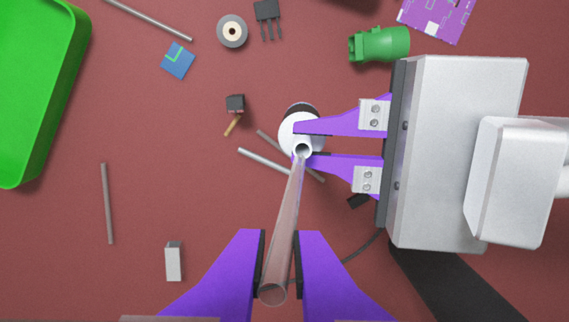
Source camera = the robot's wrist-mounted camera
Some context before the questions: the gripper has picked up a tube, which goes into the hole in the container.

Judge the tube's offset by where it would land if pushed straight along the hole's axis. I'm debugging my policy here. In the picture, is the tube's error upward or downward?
Downward
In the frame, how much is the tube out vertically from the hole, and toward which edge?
5.2 mm, toward the bottom edge
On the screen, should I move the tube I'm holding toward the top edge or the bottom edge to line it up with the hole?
top
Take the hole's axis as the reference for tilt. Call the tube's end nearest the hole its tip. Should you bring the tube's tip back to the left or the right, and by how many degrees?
The left, 3°
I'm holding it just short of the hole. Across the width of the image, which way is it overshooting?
To the left.
